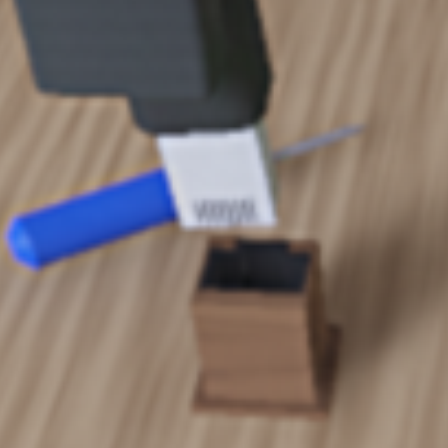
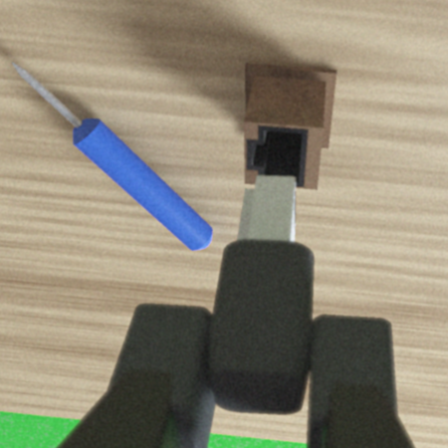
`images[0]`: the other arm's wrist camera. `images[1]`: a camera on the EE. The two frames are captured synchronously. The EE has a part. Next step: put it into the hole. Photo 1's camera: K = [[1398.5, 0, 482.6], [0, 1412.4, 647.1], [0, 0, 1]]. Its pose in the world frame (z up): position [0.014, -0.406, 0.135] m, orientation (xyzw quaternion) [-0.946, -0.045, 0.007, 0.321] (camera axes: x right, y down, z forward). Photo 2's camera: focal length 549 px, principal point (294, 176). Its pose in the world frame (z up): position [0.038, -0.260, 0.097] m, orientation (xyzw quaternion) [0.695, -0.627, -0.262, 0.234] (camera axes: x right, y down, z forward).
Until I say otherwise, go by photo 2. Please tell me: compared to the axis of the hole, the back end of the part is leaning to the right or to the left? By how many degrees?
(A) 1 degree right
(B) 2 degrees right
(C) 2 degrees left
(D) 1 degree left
B
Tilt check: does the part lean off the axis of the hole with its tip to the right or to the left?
left
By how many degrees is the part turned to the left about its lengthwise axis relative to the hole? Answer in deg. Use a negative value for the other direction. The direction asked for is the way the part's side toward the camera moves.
2
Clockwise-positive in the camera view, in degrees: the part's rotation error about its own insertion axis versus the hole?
-2°
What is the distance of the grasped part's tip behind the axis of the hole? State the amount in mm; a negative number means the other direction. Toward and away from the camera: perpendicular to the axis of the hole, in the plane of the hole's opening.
1.9
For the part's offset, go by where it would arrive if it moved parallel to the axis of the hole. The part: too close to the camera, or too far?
Too far
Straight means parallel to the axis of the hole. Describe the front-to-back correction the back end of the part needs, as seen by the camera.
Leaning toward the camera
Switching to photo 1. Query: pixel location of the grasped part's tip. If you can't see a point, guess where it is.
(232, 210)
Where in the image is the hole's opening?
(255, 271)
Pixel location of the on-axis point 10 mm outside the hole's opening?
(246, 205)
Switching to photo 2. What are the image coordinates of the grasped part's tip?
(276, 198)
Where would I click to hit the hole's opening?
(282, 157)
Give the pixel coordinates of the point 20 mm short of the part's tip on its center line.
(267, 295)
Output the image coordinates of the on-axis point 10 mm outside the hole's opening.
(277, 193)
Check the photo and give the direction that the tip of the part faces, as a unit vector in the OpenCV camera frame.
[0.05, -0.72, 0.69]
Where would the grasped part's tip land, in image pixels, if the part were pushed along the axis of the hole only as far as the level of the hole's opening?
(281, 165)
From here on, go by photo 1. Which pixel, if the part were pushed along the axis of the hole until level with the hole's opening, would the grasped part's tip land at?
(241, 270)
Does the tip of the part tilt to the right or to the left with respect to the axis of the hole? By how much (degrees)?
right, 5 degrees
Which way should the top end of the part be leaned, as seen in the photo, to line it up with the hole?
Right
